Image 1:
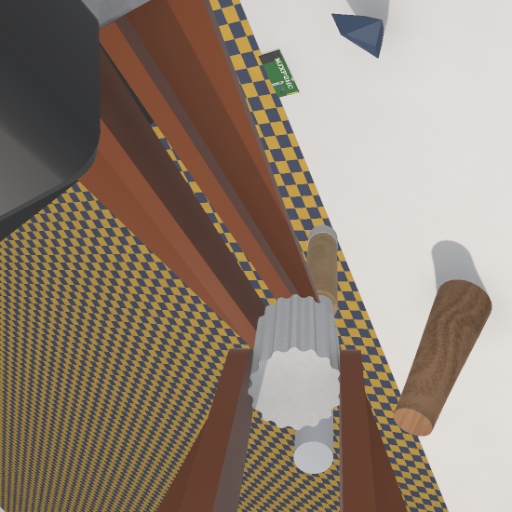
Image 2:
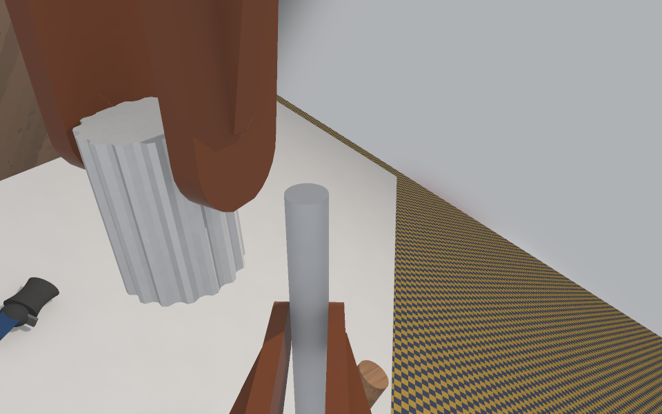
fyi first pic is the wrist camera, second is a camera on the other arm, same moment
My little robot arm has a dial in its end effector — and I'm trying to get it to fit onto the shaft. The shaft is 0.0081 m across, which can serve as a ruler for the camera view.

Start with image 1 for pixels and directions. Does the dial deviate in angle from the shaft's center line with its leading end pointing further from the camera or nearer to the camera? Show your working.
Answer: If it were straight, the dial would be seen about 29° from end-on
It's seen about 28° from end-on
Its tail end leans 29 - 28 = 1° nearer to the camera, so its leading end points further from the camera
=> Further
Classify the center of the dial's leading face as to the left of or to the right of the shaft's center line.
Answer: Left
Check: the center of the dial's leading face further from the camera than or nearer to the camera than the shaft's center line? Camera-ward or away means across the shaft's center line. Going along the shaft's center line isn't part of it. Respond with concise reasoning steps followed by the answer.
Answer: Image 1: leading end at [296, 331], shaft at [313, 457]
Image 2: leading end at [185, 266], shaft at [306, 193]
Let g be the gap along the axis, d the offset away from image 1's camera, and s the offset to the right in image 1
s ≈ -4.7 mm
In image 1 it looks -21.1 mm out along the axis: 0.64 g + 0.77 d + 0.02 s = -21.1
In image 2 it looks -8.4 mm out along the axis: 0.88 g + 0.4 d + 0.27 s = -8.4
Solving: g = 6.9 mm, d = -33.0 mm
=> Nearer
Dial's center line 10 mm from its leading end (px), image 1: [296, 360]
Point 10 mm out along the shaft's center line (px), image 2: [305, 142]
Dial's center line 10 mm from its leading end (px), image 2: [167, 193]
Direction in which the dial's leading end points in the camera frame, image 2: [0.05, 0.86, 0.51]
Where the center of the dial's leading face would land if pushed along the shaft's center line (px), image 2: [193, 308]
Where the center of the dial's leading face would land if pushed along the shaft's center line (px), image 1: [298, 313]
